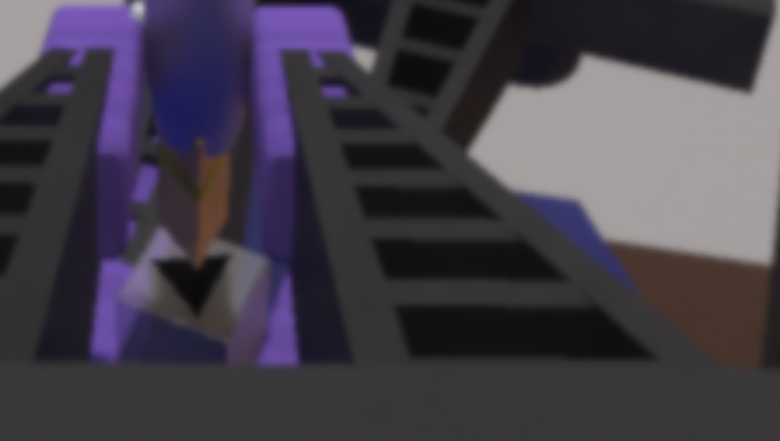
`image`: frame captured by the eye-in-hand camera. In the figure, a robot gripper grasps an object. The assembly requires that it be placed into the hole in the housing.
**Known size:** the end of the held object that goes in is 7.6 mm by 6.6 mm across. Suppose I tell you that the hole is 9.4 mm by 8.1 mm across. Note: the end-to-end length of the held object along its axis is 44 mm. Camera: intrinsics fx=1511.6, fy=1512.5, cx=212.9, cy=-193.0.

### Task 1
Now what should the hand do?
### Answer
It's lined up and straight, so slide it straight in.
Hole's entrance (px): [193, 276]
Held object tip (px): [194, 236]
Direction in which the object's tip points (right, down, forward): [-0.02, 0.81, 0.58]
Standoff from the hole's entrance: 6.6 mm
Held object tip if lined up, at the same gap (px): [194, 237]
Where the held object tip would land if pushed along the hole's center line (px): [193, 275]
